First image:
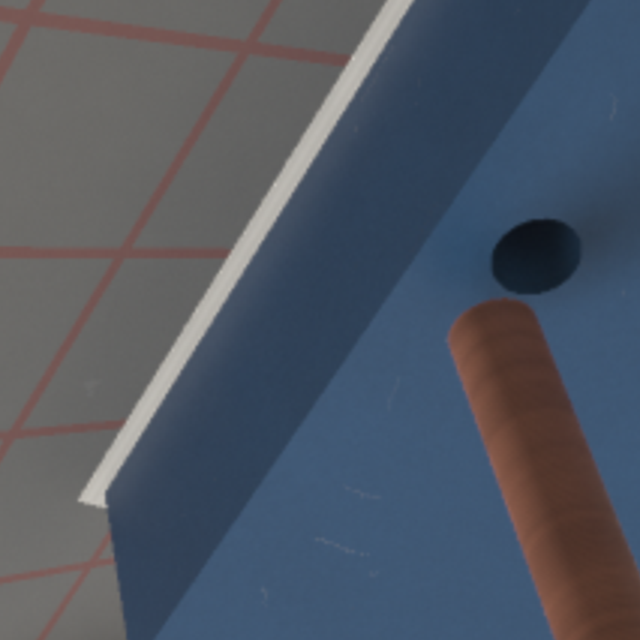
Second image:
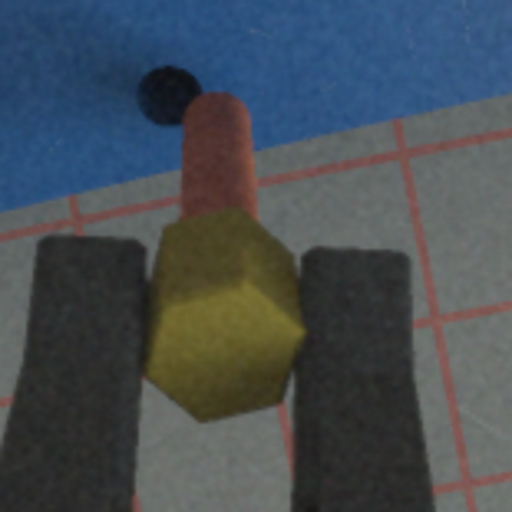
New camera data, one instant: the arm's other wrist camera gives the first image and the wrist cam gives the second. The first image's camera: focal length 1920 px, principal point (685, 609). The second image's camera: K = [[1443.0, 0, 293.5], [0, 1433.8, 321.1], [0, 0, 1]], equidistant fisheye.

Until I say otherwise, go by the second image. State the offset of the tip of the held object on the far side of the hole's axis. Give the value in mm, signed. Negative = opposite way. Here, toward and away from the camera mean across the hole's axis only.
+0.3
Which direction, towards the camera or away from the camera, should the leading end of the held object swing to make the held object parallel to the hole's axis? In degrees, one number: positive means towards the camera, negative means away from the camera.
+5
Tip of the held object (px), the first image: (493, 332)
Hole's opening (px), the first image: (536, 257)
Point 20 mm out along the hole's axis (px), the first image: (607, 432)
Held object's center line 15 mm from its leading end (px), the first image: (549, 480)
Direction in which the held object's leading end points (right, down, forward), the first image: [-0.32, -0.78, 0.54]
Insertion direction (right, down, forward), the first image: [-0.29, -0.73, 0.62]
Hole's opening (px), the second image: (169, 96)
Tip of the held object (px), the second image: (216, 122)
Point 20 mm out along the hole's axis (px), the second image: (157, 180)
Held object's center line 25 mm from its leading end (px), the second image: (218, 215)
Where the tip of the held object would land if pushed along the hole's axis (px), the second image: (218, 104)
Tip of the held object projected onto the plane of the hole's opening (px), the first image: (479, 294)
